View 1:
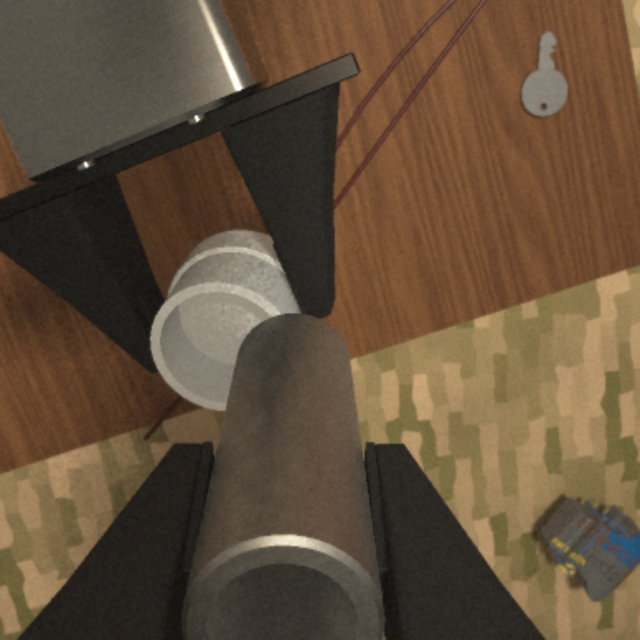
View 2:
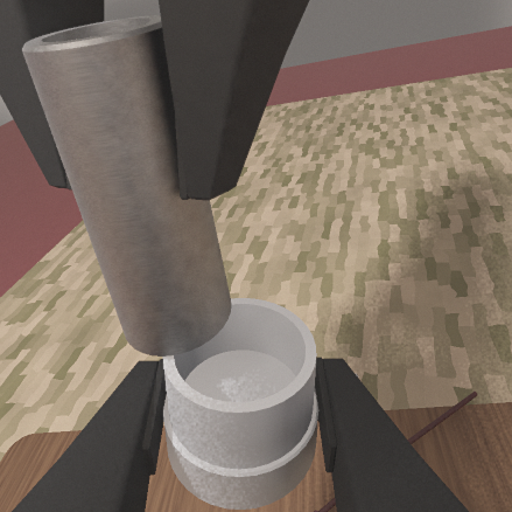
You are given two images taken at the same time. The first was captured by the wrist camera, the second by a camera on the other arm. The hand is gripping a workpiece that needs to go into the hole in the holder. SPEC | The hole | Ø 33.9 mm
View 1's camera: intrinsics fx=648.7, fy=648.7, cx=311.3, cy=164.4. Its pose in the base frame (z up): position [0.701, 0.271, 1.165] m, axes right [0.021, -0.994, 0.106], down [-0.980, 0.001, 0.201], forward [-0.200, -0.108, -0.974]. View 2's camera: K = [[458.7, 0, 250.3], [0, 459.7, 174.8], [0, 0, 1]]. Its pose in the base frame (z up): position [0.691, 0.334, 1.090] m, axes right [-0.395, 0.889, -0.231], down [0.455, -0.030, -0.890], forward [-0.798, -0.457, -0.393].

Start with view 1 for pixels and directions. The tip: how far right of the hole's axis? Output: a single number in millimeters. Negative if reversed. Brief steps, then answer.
Tip at (293, 366), hole at (222, 349)
Gap along the axis ≈ 3.2 mm
Pushed straight in, it lands at (294, 359)
Its miss has a component of 72.5 px right
Scale that way ≈ 3.77 px/mm
Offset = 72.5 / 3.77 = 19.2 mm
So: +19.2
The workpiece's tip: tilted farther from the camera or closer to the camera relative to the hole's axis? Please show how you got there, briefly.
Tip at (293, 366)
50 mm back along its center line: (288, 503)
If it were straight, that would be at (259, 525)
The difference has a component of 27.1 px closer to the camera
At about 4.25 px/mm, that's 27.1 / 4.25 = 6.4 mm
Its tail end leans asin(6.4 / 50) = 7° that way, so its tip points farther from the camera
So: farther
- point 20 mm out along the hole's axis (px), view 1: (202, 396)
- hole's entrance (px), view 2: (239, 346)
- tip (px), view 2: (178, 312)
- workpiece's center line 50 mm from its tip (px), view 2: (130, 145)
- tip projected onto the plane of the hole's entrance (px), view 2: (178, 322)
